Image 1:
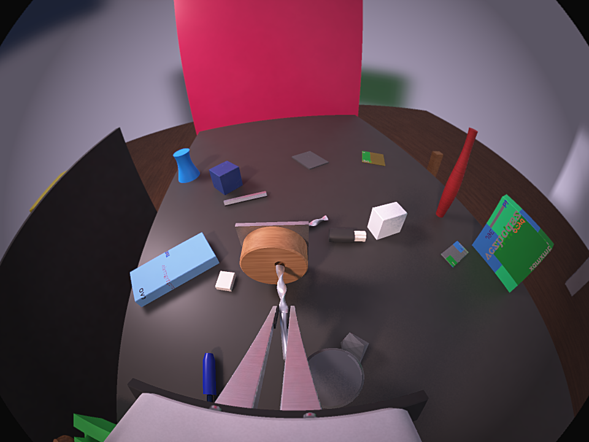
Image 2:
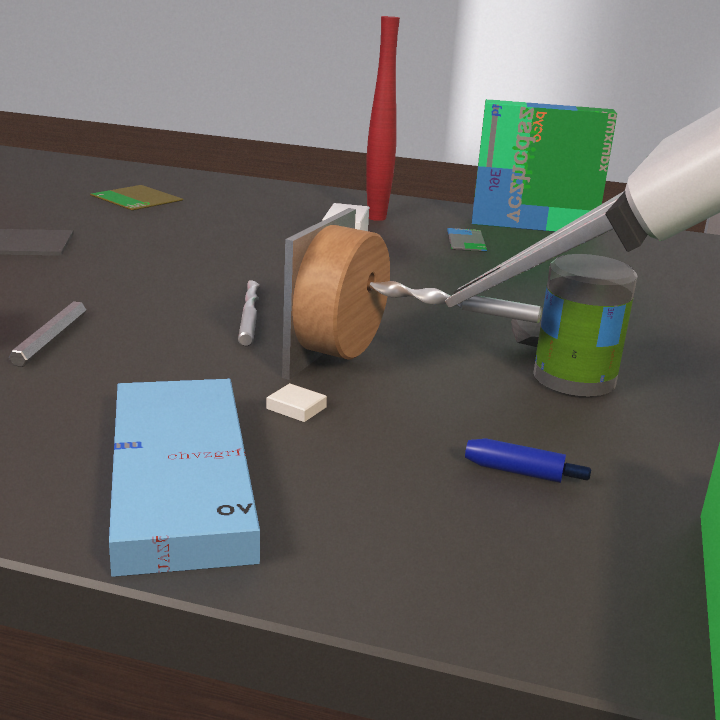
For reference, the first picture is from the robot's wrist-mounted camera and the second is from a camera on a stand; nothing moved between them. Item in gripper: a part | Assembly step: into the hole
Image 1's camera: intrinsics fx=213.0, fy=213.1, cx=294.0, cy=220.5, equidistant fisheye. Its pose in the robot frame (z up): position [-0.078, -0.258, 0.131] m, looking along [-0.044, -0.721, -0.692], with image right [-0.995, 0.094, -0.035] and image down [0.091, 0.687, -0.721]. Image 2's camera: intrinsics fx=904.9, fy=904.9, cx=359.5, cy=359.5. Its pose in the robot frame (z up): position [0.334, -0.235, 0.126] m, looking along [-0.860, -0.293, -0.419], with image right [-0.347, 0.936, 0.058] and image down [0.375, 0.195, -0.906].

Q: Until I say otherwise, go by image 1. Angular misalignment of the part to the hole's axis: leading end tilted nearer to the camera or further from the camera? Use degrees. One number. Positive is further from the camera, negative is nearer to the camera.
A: +1
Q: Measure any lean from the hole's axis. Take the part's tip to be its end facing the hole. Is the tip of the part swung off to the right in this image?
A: No.
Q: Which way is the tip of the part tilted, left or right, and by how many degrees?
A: Left, 6 degrees
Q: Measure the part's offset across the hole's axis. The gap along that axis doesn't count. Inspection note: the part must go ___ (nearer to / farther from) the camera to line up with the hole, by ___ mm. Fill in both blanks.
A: Nearer to, 1.6 mm
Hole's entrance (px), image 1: (280, 264)
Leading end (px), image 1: (279, 266)
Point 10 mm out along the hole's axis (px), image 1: (280, 274)
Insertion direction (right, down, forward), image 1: [-0.01, -0.69, 0.72]
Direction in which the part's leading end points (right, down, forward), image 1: [-0.11, -0.68, 0.72]
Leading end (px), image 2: (371, 285)
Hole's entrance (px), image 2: (371, 282)
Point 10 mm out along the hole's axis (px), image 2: (389, 286)
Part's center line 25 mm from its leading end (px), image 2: (420, 294)
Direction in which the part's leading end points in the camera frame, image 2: [-0.94, -0.19, 0.28]
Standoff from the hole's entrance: 0.5 mm
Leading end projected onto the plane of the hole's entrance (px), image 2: (370, 285)
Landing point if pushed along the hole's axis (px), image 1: (279, 265)
